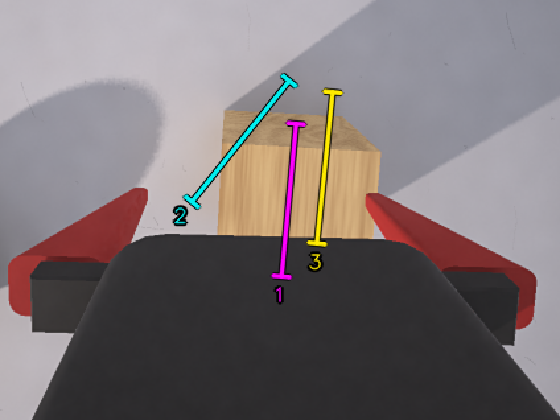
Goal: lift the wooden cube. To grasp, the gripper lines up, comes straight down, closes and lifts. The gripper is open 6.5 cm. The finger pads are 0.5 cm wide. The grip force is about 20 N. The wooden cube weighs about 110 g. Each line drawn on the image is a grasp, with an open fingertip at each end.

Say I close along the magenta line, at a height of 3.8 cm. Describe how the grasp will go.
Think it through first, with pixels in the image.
Open fingertips: (281, 276) and (296, 123)
Way in: clear.
The fingers overlap it by 1.9 cm from their tips.
Width at the pads: 5.6 cm
Once gripped, the pads press on it head-on.
Weight: about 110 g
Center of mass: (286, 192), 0.2 cm horizontally from the middle of where it's gripped
The pads can hold that.
Answer: It's held firmly, and lifts cleanly.
